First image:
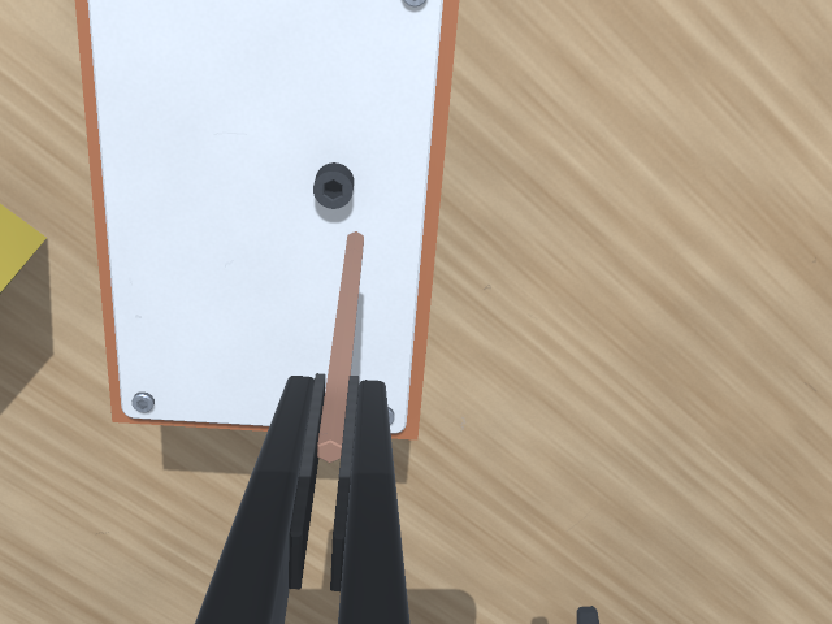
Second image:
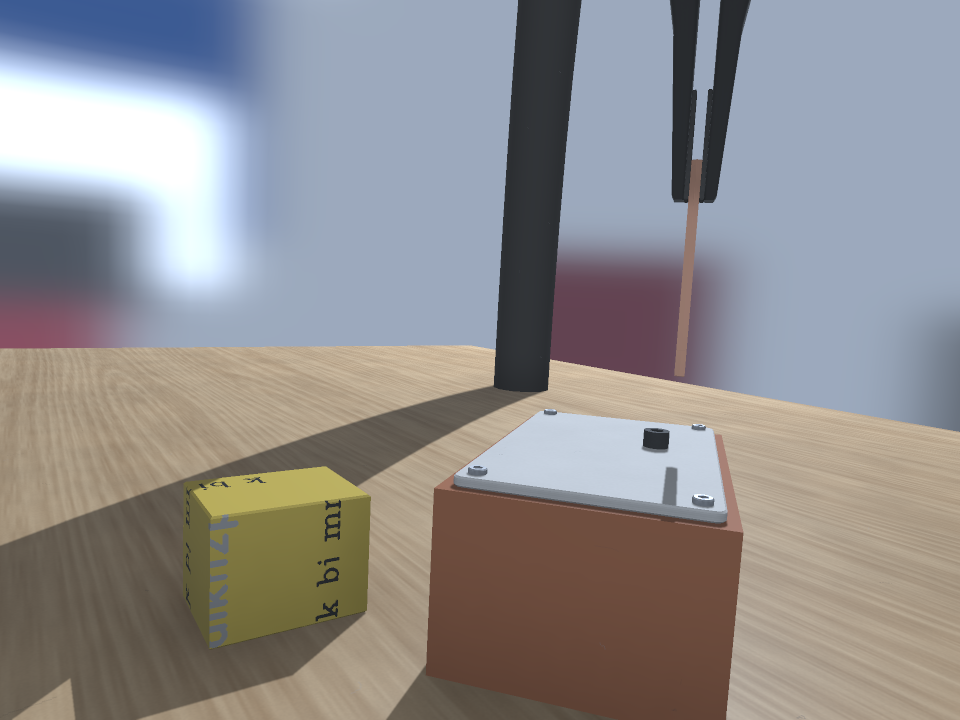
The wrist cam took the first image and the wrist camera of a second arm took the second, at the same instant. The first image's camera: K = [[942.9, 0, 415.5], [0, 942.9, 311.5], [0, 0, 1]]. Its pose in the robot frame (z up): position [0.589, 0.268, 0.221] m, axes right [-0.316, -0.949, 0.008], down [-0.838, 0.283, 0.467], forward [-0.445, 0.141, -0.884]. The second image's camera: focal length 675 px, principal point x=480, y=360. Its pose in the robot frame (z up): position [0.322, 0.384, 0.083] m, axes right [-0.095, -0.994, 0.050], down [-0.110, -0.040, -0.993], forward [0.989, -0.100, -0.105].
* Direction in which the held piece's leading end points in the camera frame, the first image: [-0.01, -0.47, 0.88]
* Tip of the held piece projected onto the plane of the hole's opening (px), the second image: x=674, y=433
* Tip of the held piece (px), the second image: x=679, y=376
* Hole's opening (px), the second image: x=656, y=430

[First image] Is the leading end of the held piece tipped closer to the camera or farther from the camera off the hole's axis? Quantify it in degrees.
0°

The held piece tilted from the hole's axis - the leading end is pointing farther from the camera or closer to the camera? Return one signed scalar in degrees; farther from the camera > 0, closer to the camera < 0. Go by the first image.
0
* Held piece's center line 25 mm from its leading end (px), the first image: x=348, y=300
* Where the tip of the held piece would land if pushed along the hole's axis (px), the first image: x=360, y=203
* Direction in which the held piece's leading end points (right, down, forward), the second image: [-0.05, 0.99, 0.11]
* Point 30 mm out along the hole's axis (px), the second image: x=664, y=338
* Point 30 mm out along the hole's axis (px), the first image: x=321, y=251

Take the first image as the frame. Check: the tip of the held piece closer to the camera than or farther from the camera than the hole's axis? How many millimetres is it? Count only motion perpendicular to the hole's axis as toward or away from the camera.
1.8 mm farther

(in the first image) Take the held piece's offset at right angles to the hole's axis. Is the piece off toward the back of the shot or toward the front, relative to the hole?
Toward the back
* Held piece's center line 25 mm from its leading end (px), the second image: x=685, y=296
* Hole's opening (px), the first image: x=333, y=190

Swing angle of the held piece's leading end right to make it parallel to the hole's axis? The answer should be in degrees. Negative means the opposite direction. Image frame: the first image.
0

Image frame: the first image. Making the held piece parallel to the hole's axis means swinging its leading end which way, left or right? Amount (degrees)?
0°
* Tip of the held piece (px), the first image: x=355, y=239
